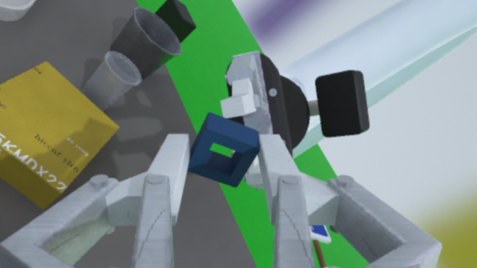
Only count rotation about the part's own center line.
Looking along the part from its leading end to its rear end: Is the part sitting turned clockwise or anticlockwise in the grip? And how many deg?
anticlockwise, 23°
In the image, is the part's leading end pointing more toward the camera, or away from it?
away
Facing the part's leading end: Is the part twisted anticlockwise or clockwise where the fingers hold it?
anticlockwise
